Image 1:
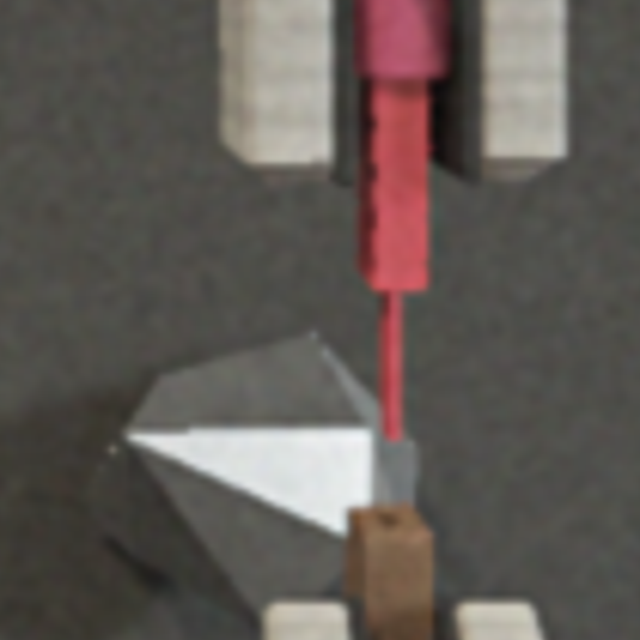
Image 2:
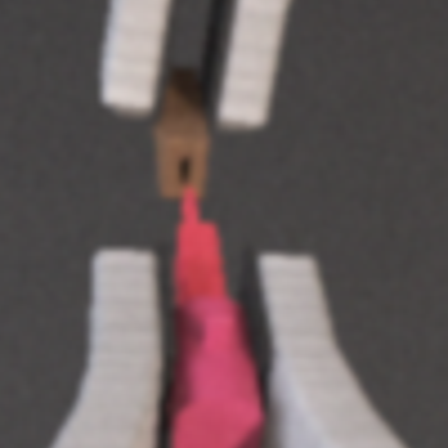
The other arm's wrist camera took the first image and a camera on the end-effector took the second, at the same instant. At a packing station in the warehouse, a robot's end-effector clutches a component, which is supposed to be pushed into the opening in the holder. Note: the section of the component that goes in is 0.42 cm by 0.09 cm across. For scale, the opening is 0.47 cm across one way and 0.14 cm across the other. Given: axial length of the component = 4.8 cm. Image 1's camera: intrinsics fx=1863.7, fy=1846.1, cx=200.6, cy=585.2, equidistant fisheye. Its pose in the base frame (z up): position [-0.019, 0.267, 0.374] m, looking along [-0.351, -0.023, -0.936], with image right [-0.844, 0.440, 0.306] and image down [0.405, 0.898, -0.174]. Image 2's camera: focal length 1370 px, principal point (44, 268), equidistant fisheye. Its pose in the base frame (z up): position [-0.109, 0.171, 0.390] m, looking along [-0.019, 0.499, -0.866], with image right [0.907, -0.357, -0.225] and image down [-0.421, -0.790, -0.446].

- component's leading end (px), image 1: (389, 434)
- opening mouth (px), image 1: (388, 518)
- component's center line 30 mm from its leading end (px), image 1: (390, 75)
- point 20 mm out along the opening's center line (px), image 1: (390, 286)
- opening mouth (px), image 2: (184, 171)
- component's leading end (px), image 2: (188, 199)
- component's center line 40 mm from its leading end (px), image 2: (212, 391)
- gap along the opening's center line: 7 mm
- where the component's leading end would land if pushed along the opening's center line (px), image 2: (184, 171)
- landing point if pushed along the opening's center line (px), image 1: (388, 518)
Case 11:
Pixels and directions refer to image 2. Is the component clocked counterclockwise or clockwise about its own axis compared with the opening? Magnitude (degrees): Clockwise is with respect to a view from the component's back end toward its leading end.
Can't tell exactly from this view: probably between 33 deg clockwise and 6 deg counterclockwise. A closer look or another angle would help.
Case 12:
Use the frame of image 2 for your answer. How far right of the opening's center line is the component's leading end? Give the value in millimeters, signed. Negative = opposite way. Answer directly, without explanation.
0
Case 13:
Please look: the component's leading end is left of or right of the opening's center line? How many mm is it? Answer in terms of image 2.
0 mm
